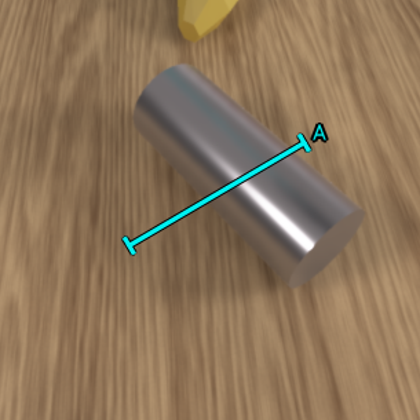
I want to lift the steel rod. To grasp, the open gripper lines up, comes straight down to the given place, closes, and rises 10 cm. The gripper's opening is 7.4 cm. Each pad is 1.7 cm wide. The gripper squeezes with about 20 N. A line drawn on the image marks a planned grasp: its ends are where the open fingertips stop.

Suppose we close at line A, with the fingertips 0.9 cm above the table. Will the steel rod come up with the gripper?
Yes
